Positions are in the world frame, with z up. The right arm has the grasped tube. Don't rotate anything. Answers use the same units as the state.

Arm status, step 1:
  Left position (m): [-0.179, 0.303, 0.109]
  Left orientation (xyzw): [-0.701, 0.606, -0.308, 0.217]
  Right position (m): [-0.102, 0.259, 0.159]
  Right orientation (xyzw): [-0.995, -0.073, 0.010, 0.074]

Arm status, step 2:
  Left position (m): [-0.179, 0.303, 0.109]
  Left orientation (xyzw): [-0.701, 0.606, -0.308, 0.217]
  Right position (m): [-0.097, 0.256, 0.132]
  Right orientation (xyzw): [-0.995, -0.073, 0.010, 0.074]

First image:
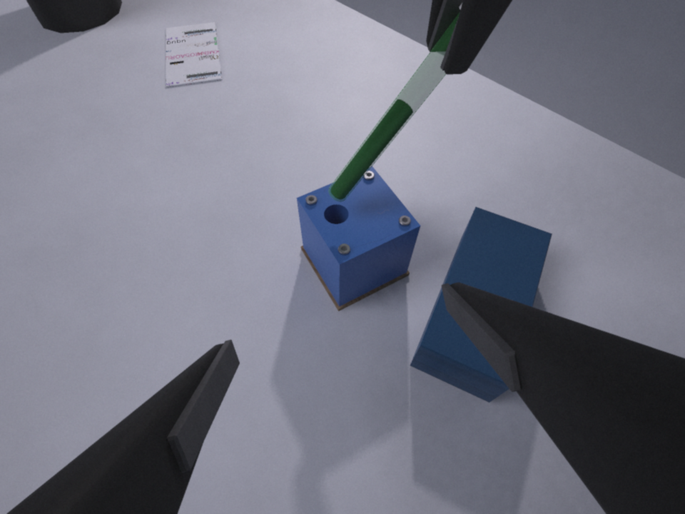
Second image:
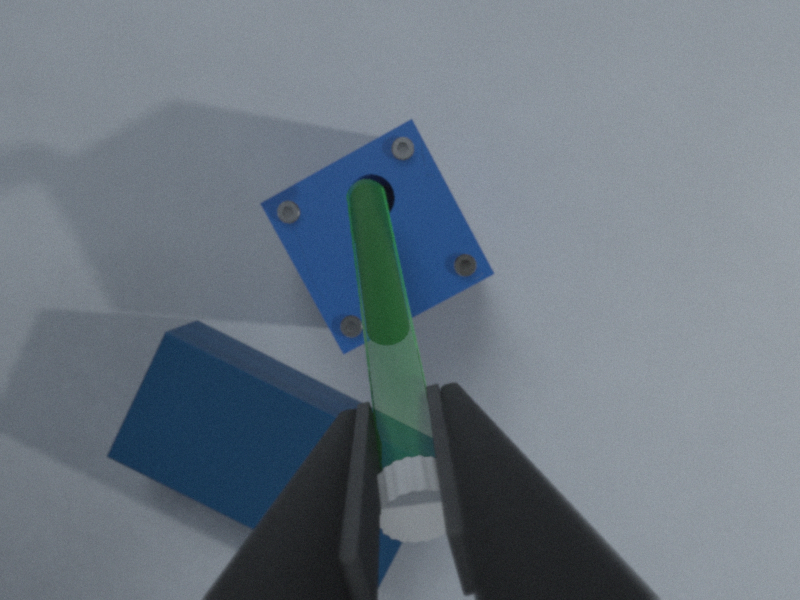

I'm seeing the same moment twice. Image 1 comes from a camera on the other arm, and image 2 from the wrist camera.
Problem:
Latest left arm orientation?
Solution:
[-0.701, 0.606, -0.308, 0.217]

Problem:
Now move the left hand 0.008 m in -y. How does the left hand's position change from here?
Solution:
[0.000, -0.008, 0.000]
